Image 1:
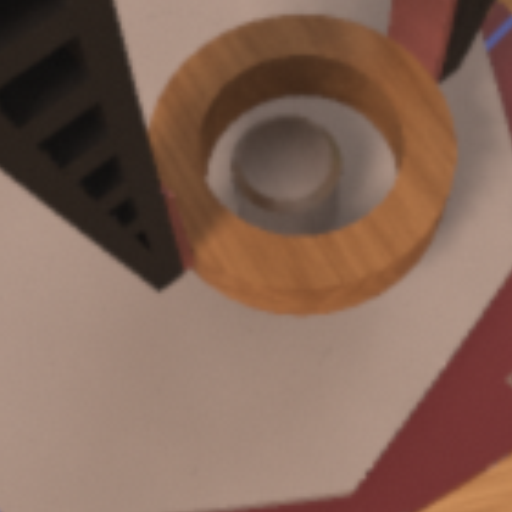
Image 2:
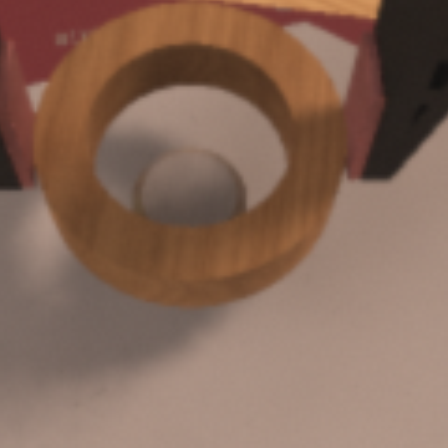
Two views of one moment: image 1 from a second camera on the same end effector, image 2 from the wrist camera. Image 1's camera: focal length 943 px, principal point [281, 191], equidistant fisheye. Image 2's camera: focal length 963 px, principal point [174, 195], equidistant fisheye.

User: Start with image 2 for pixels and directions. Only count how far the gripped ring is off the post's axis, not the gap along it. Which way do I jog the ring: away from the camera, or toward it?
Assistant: toward
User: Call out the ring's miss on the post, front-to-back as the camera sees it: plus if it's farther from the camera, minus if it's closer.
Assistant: +4 mm
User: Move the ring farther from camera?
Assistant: No
